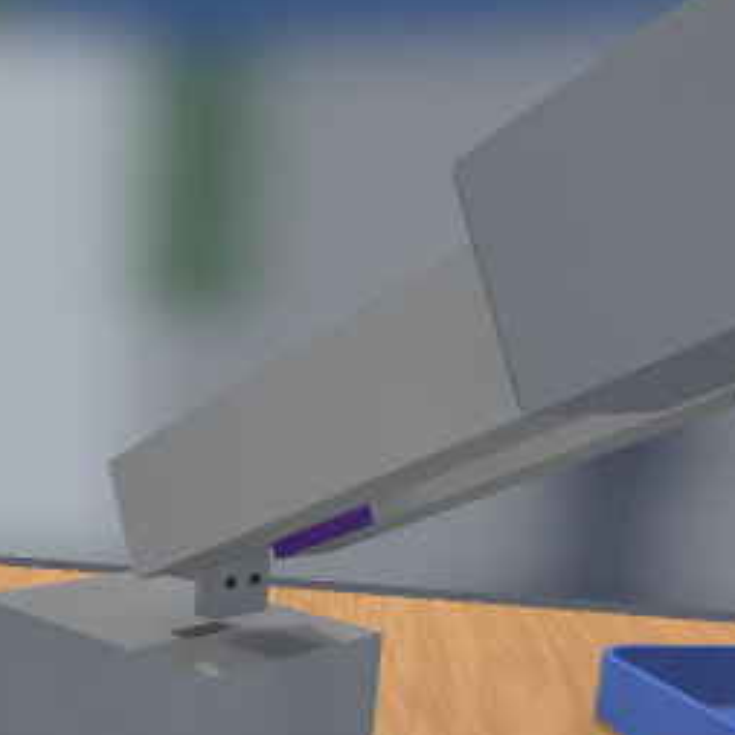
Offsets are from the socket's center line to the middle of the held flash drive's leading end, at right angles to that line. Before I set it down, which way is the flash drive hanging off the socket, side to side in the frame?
Right
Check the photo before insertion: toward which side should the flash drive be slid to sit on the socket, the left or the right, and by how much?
The left, 4.2 mm
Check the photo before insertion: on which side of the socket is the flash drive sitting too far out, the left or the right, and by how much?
The right, 4.2 mm
